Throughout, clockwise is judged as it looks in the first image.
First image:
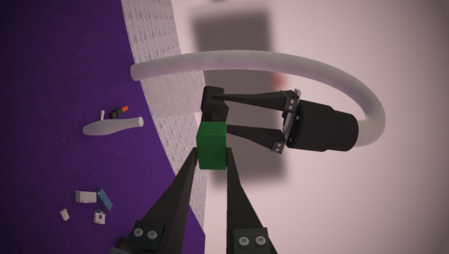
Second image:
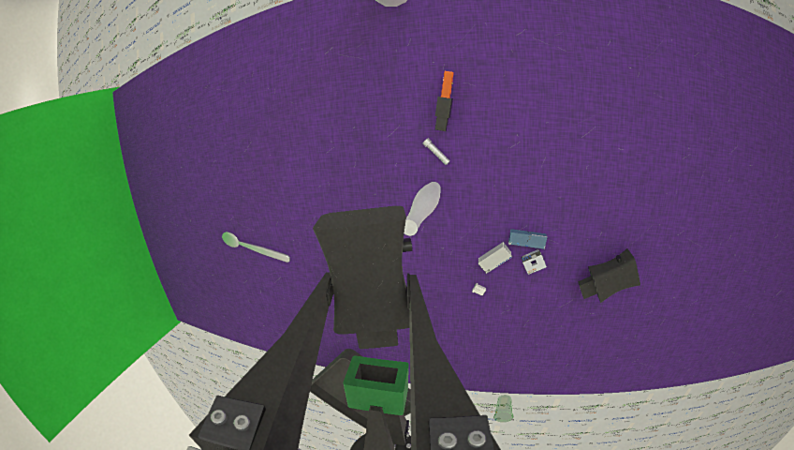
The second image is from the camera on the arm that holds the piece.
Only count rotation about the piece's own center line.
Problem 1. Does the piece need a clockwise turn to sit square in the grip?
no
